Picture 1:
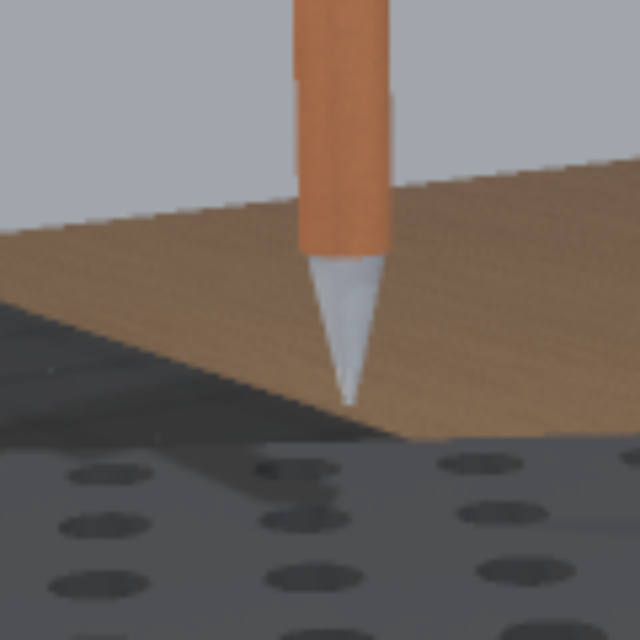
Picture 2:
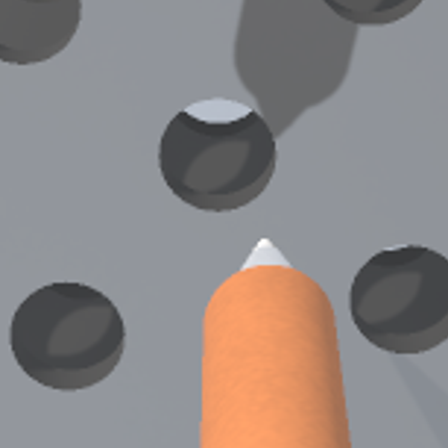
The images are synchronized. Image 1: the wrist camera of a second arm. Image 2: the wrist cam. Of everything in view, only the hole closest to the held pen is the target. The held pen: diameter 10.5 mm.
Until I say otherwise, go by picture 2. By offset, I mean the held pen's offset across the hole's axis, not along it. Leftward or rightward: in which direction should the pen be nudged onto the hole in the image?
Leftward
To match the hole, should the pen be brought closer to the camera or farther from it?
Closer
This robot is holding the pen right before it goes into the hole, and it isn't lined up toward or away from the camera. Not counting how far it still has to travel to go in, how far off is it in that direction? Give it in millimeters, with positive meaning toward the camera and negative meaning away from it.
-3.5 mm
